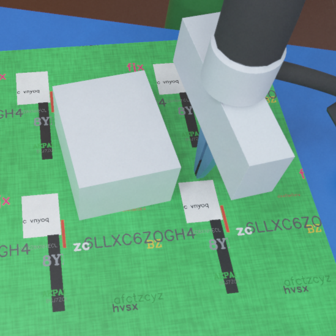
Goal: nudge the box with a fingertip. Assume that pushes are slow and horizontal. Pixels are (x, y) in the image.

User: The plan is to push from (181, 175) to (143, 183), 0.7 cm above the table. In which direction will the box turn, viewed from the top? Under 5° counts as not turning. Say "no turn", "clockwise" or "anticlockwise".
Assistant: clockwise
